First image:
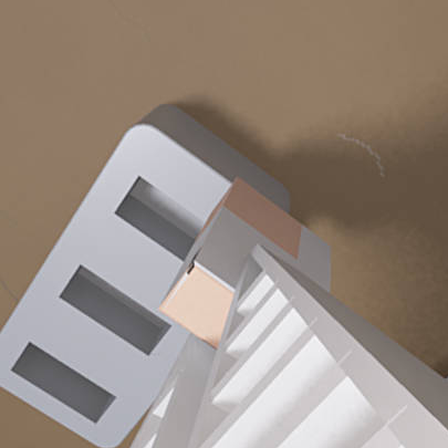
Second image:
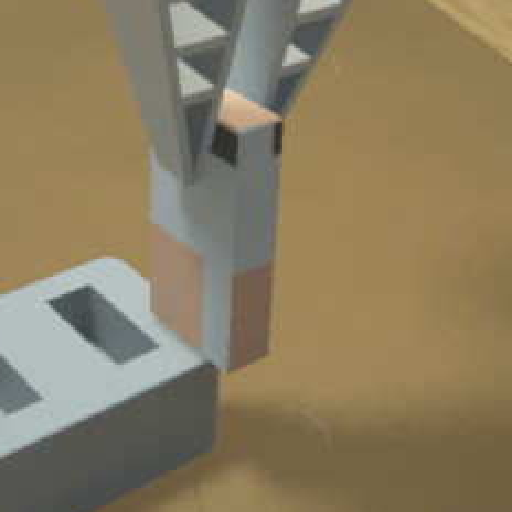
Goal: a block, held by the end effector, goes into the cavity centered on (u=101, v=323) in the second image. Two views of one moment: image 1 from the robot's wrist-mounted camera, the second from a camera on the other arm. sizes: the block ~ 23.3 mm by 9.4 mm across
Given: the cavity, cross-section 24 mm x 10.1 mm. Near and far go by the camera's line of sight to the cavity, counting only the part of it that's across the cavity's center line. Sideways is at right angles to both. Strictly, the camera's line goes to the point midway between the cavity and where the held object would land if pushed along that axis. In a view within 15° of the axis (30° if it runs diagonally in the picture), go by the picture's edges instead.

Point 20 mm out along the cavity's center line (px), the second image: [100, 233]
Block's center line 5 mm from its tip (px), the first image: [268, 236]
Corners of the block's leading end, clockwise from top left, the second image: [153, 314], [189, 299], [264, 357], [227, 374]
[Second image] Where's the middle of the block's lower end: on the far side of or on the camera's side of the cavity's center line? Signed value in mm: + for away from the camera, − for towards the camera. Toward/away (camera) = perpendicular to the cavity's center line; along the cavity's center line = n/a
-5.2
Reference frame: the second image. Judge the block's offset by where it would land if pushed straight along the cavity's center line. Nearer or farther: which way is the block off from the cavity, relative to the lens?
Nearer
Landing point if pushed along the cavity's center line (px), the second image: [207, 341]
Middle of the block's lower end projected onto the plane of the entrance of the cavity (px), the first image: [271, 226]
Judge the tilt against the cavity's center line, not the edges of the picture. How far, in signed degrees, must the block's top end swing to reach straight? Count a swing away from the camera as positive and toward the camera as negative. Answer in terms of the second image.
-2°
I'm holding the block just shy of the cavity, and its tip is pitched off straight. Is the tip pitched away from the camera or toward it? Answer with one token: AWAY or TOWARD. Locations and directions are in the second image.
TOWARD
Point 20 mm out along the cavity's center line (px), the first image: [153, 266]
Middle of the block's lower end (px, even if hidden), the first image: [271, 228]
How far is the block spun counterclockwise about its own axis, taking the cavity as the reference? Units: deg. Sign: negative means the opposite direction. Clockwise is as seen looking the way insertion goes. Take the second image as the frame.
0
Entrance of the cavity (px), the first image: [174, 228]
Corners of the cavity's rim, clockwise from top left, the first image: [138, 175], [235, 244], [208, 279], [113, 213]
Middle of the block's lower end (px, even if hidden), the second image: [207, 335]
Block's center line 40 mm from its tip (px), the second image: [214, 139]
